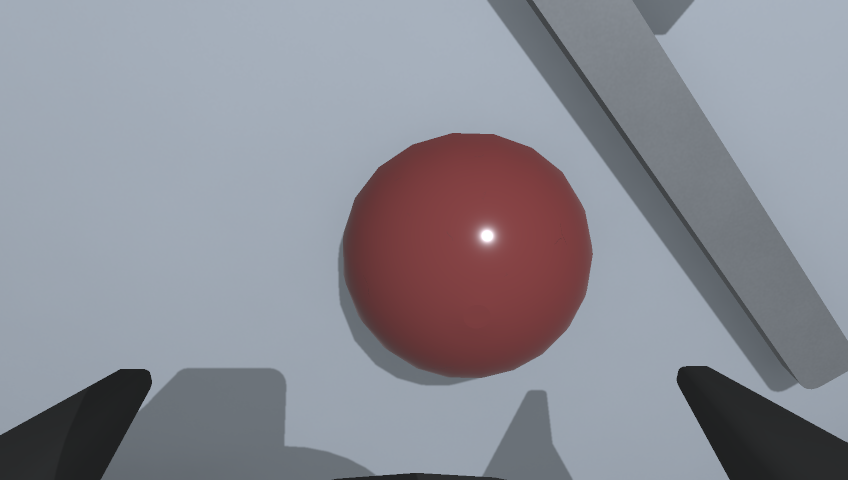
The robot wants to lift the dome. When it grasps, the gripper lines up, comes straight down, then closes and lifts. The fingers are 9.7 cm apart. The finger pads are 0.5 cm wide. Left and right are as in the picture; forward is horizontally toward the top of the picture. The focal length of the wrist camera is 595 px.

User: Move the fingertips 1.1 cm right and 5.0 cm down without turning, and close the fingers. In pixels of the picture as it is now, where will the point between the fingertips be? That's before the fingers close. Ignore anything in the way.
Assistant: (458, 258)

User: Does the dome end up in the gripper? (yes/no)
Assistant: yes

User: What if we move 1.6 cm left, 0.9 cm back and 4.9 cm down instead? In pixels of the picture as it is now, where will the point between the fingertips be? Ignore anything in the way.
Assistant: (357, 292)

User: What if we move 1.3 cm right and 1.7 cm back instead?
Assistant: (481, 448)
